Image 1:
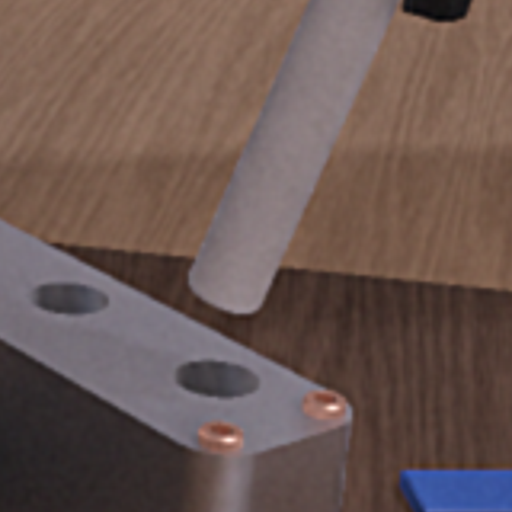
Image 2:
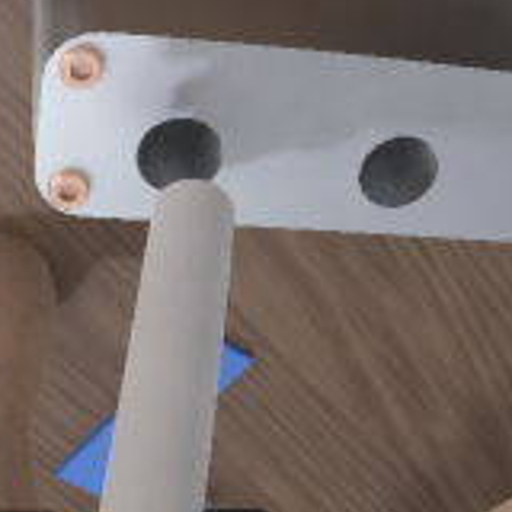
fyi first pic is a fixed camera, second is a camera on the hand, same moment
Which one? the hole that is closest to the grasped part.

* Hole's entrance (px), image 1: [216, 378]
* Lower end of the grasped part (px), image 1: [221, 296]
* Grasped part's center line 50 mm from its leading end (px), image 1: [352, 3]
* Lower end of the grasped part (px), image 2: [195, 205]
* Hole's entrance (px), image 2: [179, 156]
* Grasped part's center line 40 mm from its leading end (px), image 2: [162, 439]
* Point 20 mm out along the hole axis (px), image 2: [196, 228]
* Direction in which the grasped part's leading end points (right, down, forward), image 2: [0.18, -0.74, 0.65]
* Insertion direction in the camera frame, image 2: [-0.03, -0.58, 0.81]
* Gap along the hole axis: 13.9 mm
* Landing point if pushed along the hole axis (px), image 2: [183, 157]
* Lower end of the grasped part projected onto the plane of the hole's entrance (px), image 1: [214, 377]
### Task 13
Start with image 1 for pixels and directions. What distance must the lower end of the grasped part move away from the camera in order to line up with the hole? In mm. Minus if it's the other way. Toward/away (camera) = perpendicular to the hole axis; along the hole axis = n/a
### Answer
-0.5
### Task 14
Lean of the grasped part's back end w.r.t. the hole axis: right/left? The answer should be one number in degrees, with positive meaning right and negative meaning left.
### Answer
17
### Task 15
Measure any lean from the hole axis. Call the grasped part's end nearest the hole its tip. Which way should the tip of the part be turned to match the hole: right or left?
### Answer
Right
